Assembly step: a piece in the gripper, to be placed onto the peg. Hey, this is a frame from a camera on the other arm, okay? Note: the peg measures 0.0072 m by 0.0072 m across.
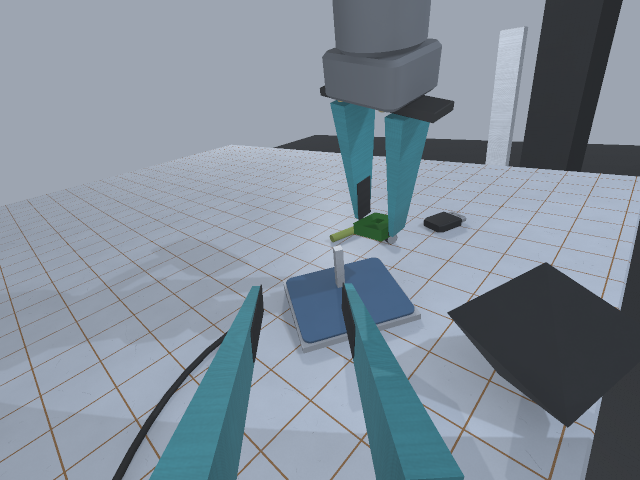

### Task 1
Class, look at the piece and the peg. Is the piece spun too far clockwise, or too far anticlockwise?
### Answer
anticlockwise

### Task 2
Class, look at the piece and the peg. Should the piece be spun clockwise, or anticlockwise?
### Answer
clockwise

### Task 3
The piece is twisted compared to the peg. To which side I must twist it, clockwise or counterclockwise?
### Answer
Clockwise

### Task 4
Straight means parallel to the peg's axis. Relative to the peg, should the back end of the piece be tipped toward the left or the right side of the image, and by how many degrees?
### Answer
Toward the right side, 4 degrees

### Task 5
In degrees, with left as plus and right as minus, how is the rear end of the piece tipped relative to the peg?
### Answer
+4°

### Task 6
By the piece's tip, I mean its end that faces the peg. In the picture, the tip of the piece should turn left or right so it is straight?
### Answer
left

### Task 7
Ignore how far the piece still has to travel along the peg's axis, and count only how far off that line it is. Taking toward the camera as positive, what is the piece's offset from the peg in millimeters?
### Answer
-15.3 mm

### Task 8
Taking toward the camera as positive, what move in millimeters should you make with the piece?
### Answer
15.3 mm

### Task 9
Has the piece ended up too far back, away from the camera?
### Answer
Yes

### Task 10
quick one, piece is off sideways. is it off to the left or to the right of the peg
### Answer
to the right

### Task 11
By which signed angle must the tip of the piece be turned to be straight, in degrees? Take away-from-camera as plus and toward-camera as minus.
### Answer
+10°

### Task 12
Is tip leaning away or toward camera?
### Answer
toward

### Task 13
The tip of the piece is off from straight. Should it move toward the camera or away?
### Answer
away
